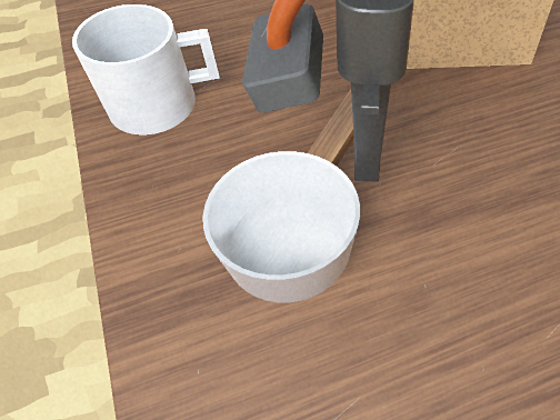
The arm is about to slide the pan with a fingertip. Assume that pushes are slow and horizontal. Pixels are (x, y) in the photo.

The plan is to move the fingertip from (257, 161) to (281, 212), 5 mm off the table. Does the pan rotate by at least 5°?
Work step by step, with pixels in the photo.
In the photo, it goes mostly down.
The center of mass is at (291, 224). Projected to the push's height, it's at (292, 234).
The push's line passes through the center of mass.
Pushing down, through the center of mass, slides it with almost no turn.
Answer: No.
